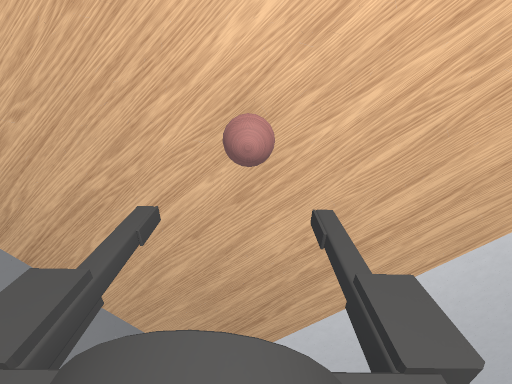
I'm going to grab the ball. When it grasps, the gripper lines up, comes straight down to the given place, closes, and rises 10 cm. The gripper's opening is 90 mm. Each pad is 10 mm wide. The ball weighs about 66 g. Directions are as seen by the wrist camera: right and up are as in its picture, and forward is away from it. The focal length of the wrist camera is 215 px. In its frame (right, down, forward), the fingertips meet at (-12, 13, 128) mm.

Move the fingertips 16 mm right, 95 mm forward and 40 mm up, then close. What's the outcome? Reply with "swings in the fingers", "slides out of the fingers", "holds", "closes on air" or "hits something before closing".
closes on air

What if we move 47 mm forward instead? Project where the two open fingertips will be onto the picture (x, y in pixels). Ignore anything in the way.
(185, 207) and (296, 209)

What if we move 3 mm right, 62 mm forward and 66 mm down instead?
(194, 281) and (296, 283)

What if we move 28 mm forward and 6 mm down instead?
(177, 217) and (301, 220)

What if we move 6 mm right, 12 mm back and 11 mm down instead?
(162, 234) and (328, 238)

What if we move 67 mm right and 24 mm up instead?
(273, 172) and (423, 176)

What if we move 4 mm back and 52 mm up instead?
(156, 123) and (312, 127)

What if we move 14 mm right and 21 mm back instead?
(170, 217) and (350, 220)
